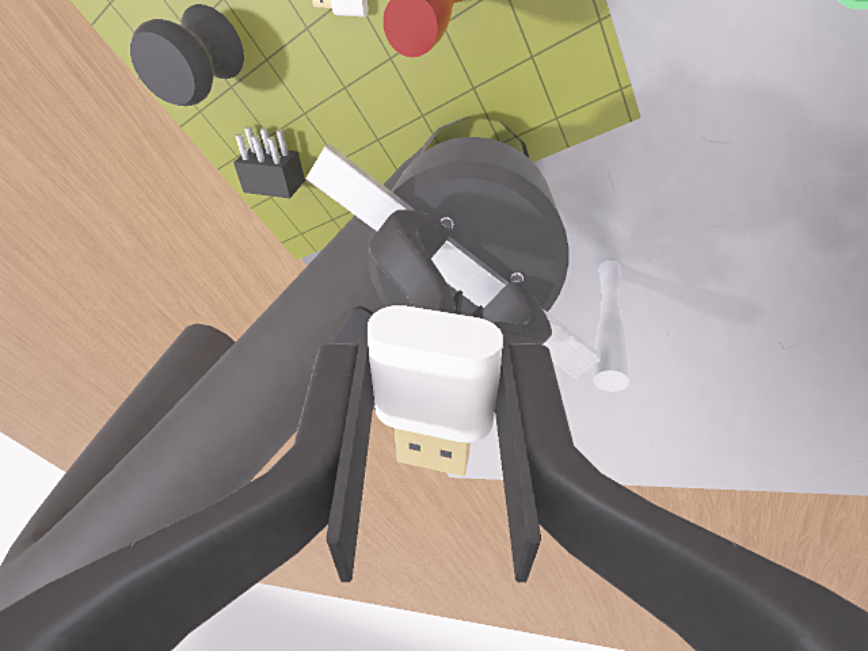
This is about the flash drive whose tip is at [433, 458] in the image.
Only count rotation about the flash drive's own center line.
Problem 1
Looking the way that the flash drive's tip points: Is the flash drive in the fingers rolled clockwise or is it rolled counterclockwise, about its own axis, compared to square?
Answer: clockwise
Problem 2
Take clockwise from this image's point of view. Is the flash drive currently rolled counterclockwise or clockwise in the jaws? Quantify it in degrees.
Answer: clockwise, 14°
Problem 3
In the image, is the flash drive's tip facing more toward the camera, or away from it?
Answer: away
